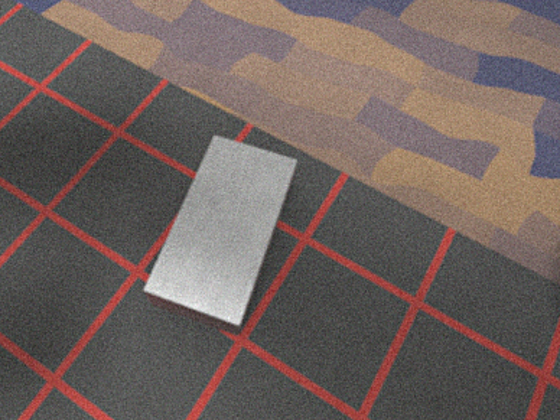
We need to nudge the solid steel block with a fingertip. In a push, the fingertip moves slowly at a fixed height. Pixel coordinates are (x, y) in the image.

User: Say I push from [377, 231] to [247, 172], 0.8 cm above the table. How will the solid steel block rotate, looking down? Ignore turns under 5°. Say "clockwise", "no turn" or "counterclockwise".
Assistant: counterclockwise
